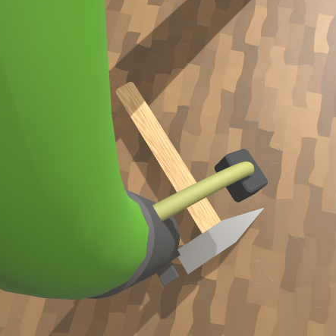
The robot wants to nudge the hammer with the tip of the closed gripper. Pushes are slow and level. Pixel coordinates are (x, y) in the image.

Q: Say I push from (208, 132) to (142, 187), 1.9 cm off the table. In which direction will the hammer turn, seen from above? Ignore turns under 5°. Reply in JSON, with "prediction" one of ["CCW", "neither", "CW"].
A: {"prediction": "CCW"}
